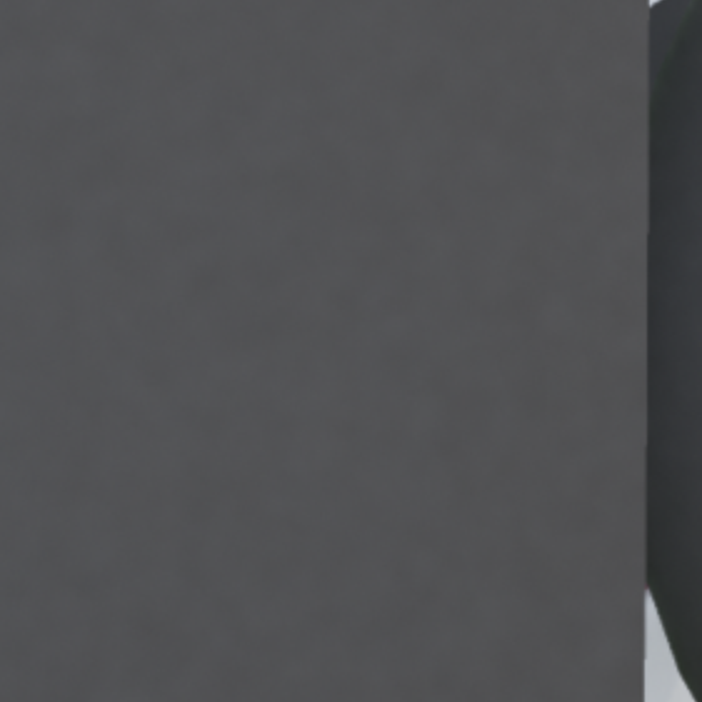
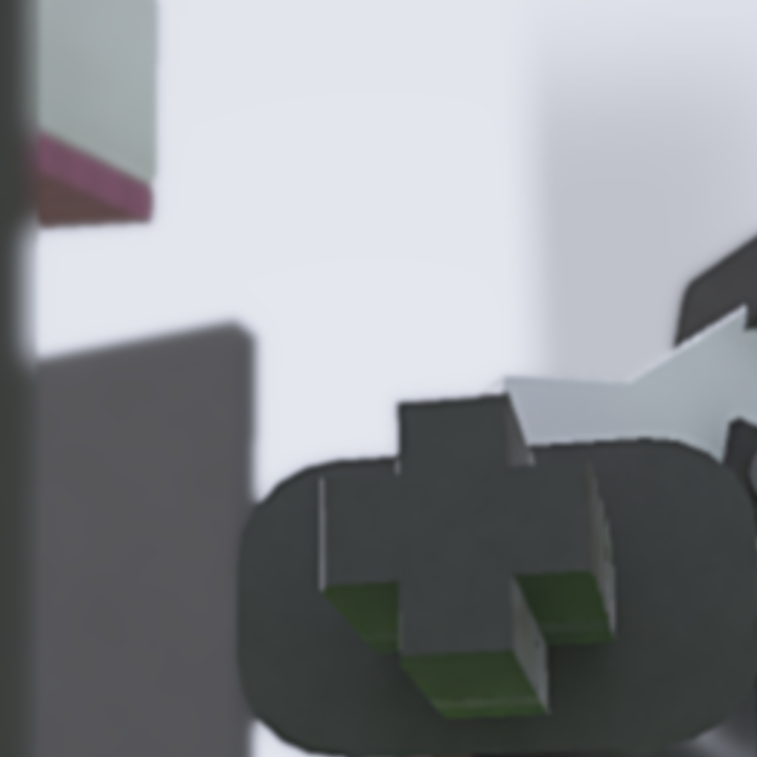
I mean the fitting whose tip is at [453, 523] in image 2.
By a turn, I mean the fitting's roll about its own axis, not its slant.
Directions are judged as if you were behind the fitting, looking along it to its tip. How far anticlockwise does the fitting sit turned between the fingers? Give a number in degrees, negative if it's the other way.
-12
